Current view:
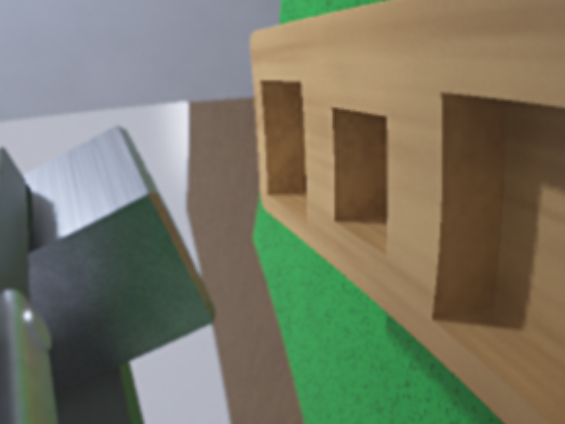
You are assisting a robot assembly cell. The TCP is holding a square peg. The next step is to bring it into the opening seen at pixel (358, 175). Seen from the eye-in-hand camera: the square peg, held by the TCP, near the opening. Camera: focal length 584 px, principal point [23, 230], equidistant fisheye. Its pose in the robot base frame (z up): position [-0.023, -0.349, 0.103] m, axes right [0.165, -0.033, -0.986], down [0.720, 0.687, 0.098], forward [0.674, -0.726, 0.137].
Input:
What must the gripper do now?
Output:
Swing the square peg's rear end 21 degrees toward the top of the picture and 7 degrees nearer to the camera, pivoting on its tip. Roll it 17 degrees anticlockwise, as seen from its rear end. Move the square peg 4 mm toward the top of the picture and 21 mm further from the camera. Then guide it straight in.
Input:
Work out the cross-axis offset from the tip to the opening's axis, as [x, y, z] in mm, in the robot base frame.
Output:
[10.6, -18.6, 0.0]
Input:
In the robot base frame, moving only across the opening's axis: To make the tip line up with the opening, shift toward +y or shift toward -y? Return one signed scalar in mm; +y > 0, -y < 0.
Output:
-19
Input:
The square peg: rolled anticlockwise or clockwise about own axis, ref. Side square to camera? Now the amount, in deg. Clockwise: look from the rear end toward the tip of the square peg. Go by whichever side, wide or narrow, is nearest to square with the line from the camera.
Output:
clockwise, 32 degrees
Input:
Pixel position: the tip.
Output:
[170, 216]
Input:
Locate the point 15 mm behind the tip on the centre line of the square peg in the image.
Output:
[95, 253]
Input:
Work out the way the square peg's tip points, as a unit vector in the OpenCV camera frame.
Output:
[0.86, -0.45, -0.25]
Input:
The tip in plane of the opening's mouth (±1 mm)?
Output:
no
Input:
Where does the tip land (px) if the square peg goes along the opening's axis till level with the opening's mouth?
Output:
[405, 192]
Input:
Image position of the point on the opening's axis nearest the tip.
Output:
[157, 194]
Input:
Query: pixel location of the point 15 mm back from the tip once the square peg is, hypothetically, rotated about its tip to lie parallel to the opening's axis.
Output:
[86, 224]
